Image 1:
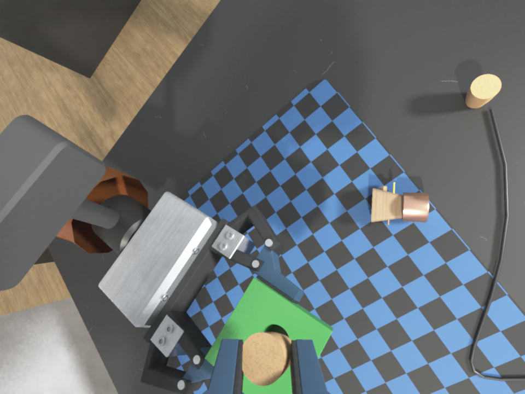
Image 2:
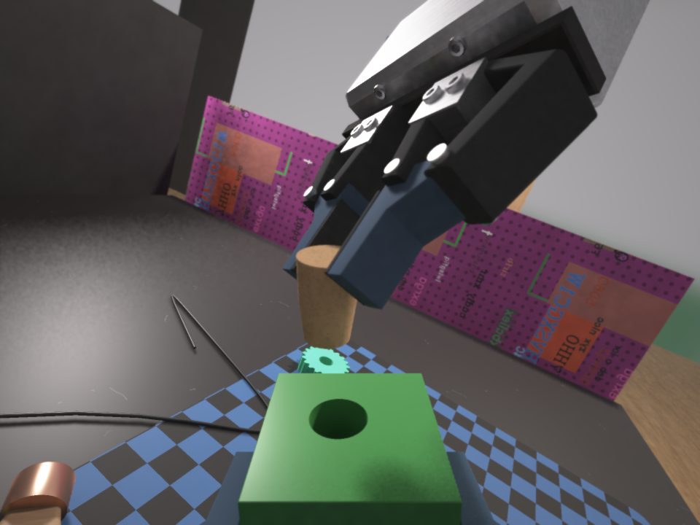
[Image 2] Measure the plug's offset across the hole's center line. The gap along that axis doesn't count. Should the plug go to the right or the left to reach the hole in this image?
The right
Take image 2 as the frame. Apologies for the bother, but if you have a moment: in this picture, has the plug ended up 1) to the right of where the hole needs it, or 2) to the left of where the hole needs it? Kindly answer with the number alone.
2
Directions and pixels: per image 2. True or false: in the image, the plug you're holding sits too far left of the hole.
True
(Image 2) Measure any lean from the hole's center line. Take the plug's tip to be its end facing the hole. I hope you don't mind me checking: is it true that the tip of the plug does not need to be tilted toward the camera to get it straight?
No
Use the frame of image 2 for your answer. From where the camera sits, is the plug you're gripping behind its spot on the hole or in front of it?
Behind
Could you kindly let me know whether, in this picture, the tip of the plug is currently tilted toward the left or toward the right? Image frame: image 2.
The tip is tilted toward the left.
